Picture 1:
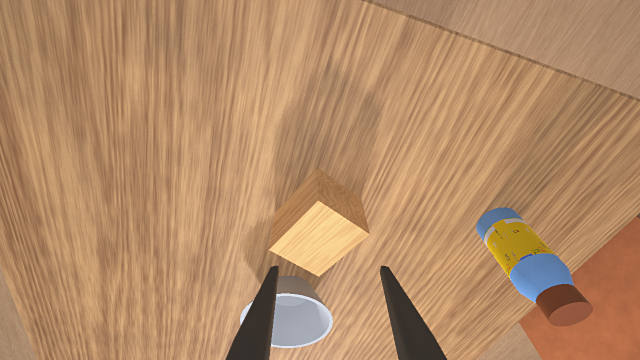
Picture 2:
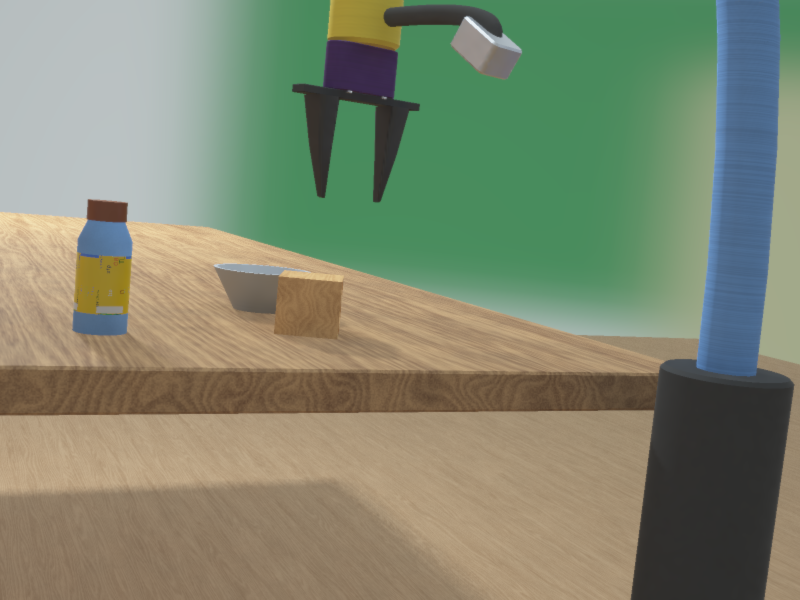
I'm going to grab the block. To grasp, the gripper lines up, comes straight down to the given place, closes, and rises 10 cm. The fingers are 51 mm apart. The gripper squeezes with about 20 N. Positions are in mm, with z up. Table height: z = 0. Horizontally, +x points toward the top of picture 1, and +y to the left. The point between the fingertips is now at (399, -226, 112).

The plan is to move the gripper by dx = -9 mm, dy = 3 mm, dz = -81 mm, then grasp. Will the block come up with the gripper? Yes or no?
No

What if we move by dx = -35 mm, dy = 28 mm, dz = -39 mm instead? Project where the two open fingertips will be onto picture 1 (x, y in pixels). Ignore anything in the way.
(246, 259) and (322, 259)

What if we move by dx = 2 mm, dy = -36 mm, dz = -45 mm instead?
(342, 209) and (422, 209)
